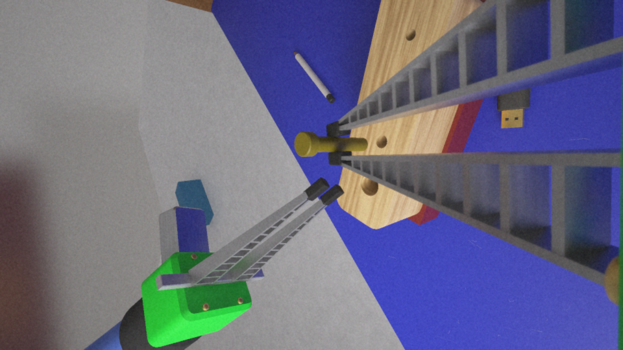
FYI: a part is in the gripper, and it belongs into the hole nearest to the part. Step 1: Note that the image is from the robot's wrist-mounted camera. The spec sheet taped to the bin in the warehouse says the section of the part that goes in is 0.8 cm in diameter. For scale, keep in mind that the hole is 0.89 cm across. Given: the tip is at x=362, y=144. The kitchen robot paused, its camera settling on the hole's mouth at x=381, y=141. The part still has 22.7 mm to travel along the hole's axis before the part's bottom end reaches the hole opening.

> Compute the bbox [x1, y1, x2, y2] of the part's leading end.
[356, 137, 367, 151]
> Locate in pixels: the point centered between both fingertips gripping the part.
x=333, y=144
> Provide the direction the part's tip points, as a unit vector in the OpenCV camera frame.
[0.72, -0.07, 0.69]
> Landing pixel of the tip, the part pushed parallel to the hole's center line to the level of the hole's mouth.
x=384, y=143
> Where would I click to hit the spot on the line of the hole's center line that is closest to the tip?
x=359, y=142
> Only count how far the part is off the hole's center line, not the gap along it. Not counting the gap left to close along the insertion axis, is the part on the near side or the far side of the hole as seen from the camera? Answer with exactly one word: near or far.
near
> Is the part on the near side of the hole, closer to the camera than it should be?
Yes
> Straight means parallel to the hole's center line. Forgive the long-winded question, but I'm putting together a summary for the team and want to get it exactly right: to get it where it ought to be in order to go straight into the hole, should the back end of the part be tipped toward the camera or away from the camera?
Away
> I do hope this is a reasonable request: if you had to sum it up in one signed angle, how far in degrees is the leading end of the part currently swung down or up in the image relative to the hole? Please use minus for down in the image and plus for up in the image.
-2°
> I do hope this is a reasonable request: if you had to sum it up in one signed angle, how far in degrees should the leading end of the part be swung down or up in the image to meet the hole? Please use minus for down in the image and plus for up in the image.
+2°
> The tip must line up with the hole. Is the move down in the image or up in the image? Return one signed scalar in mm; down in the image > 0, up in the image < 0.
-1
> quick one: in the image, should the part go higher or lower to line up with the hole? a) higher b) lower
a
